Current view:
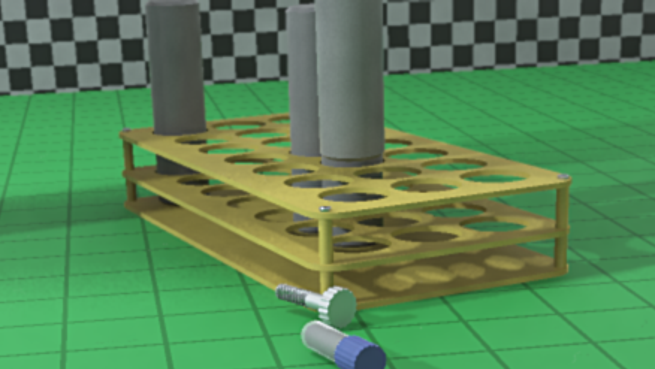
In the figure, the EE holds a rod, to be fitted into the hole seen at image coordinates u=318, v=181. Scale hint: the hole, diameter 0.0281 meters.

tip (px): [352, 155]
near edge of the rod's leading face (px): [353, 161]
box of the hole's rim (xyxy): [283, 174, 353, 188]
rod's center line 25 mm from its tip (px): [351, 92]
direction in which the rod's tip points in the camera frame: [0.04, 0.91, 0.41]
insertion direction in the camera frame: [0.04, 0.93, 0.36]
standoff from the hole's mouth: 8.5 mm
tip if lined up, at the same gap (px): [317, 160]
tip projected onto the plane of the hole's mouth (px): [353, 176]

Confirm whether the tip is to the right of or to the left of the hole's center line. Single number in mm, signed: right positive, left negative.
14.0

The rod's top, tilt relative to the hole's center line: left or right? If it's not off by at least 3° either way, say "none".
none

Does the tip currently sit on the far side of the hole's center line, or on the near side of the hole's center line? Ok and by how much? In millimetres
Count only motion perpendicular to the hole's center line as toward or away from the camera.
Hard to tell from this view: probably between 4.0 mm to the far side and 17.0 mm to the far side. A closer look or another angle would help.

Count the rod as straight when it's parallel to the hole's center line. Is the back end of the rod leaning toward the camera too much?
Yes

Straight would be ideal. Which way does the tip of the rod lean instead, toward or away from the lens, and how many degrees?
Away from the lens, 3°
